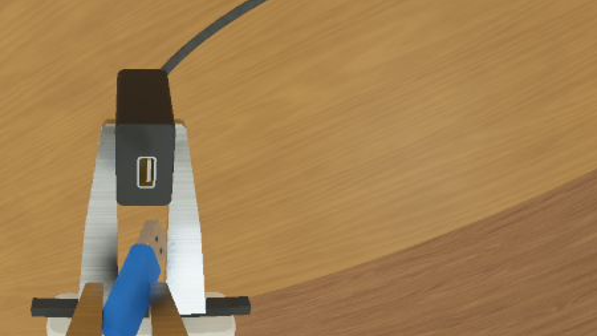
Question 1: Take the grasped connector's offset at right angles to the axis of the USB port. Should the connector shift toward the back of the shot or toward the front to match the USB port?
Toward the front
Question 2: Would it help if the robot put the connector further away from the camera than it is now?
No
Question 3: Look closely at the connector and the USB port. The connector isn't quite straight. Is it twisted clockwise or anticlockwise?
anticlockwise
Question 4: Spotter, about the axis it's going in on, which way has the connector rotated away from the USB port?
Counterclockwise
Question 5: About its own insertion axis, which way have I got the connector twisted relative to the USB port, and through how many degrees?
Counterclockwise, through 17.2 degrees.
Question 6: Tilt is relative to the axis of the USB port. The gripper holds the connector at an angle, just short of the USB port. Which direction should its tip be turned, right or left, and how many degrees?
Left, 18.6 degrees
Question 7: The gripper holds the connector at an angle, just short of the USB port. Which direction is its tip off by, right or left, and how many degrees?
Right, 18.6 degrees
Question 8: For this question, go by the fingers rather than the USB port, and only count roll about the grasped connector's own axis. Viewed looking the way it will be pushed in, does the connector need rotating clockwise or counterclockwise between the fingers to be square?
clockwise
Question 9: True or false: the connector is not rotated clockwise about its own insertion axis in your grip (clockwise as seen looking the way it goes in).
True
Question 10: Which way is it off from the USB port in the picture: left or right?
Right
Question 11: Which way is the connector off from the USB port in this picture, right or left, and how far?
Right, 2.4 mm
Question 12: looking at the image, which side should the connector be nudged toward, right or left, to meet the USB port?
left
